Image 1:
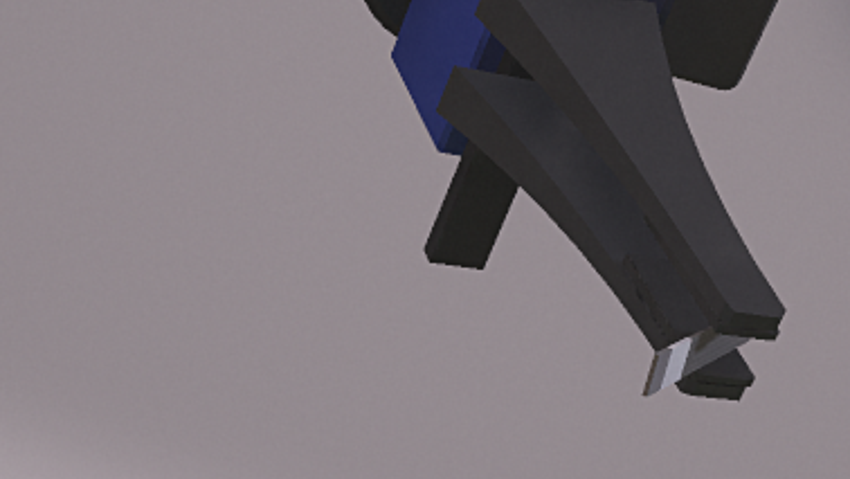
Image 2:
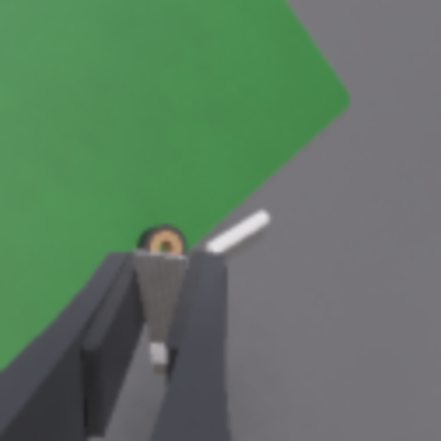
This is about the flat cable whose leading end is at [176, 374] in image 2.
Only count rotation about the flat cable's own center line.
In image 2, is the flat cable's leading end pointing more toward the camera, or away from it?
Away

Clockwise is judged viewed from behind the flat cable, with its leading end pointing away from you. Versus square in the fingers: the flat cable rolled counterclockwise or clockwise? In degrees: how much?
Clockwise, 9°
